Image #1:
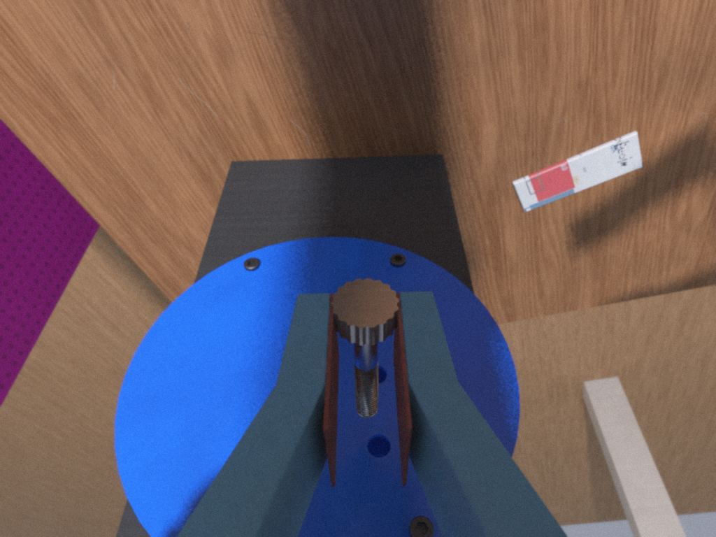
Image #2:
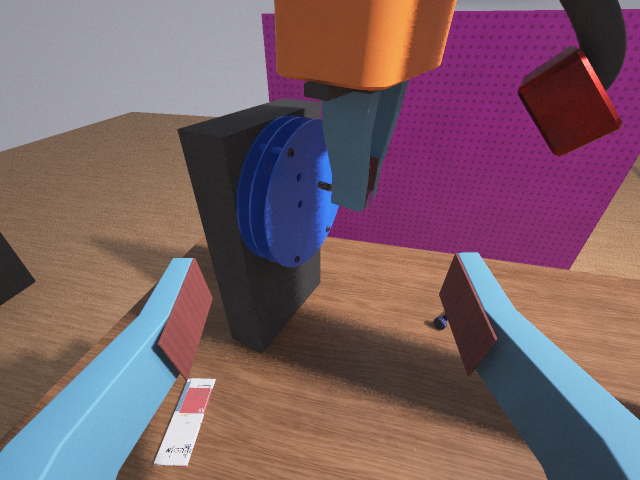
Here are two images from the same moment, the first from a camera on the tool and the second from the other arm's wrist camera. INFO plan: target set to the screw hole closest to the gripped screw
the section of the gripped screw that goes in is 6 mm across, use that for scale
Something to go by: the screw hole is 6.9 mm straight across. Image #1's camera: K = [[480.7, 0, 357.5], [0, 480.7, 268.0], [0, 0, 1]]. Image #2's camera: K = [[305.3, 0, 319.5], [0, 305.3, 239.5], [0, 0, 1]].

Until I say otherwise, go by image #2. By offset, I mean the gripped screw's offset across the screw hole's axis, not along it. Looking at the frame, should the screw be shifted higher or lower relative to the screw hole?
Higher
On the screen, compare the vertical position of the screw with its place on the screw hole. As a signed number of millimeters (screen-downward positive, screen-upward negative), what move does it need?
-2 mm
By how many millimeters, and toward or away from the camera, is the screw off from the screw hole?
4 mm away from the camera.
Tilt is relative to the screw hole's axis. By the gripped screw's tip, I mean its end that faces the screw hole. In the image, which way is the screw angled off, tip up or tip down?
Tip up
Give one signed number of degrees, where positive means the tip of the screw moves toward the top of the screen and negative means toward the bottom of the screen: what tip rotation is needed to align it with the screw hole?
-3
